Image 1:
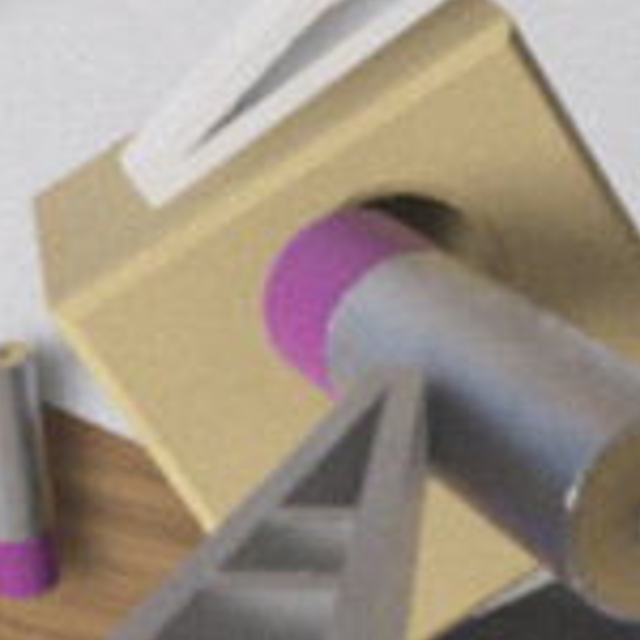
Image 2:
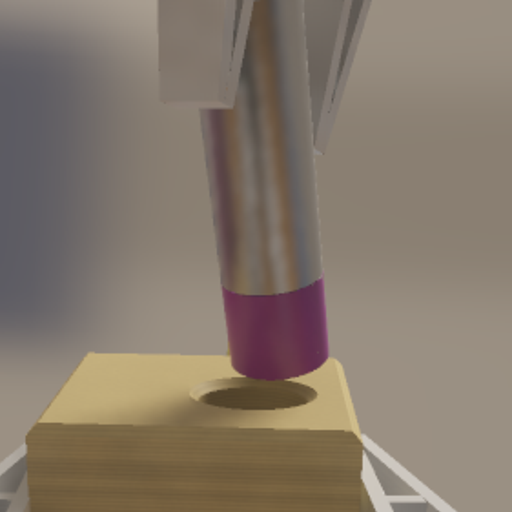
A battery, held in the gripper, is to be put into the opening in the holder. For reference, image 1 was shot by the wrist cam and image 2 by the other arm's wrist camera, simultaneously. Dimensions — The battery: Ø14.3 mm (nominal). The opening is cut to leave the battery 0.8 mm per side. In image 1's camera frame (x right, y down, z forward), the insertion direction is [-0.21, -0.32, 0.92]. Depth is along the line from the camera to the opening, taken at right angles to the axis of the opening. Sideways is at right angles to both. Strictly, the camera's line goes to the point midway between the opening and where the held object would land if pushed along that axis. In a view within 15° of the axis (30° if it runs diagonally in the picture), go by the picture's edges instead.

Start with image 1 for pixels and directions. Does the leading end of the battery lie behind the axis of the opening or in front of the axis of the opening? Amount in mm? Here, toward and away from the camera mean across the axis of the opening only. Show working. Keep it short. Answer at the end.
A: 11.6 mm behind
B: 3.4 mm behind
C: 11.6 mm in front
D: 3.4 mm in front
Image 1: tip at (345, 295), opening at (403, 290)
Image 2: tip at (279, 359), opening at (253, 392)
Let g be the gap along the axis, d the offset away from image 1's camera, and s the offset to the right in image 1
s ≈ -4.3 mm
In image 1 it looks -1.9 mm out along the axis: 0.35 g + 0.94 d + 0.03 s = -1.9
In image 2 it looks 4.9 mm out along the axis: 0.97 g + 0.02 d - 0.25 s = 4.9
Solving: g = 4.0 mm, d = -3.4 mm
Answer: D

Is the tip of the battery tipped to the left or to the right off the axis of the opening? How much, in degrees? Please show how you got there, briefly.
Tip at (345, 295)
30 mm back along its center line: (519, 415)
If it were straight, that would be at (414, 431)
The difference has a component of 99.7 px to the right
At about 14.65 px/mm, that's 99.7 / 14.65 = 6.8 mm
Its tail end leans asin(6.8 / 30) = 13° that way, so its tip points to the left
Answer: left, 13°

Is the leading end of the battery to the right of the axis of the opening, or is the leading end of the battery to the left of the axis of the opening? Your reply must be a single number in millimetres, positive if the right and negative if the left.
-4.3
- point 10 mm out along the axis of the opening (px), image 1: (426, 329)
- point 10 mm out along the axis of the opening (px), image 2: (254, 323)
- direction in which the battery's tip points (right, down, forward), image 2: [0.13, 0.86, 0.50]
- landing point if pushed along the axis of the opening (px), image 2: (279, 386)
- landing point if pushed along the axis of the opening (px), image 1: (337, 280)
